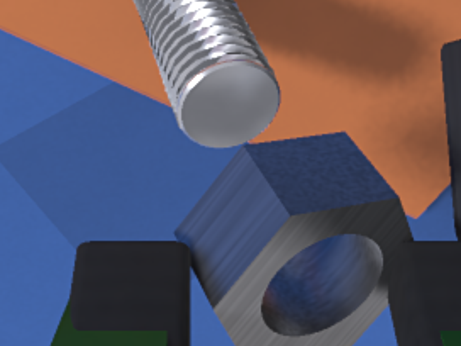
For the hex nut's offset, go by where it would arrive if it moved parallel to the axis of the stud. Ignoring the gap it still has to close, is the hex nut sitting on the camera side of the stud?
No

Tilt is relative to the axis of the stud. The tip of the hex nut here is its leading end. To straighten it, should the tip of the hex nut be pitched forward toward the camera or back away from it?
The tip should be pitched back away from the camera.

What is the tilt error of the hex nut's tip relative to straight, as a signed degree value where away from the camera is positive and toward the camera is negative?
-4°

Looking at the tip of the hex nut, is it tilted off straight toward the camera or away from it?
Toward

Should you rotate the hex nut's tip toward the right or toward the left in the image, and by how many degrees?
Toward the right, 7°

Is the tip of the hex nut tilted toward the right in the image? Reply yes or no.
no

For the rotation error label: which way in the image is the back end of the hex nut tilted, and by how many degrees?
Right, 7°
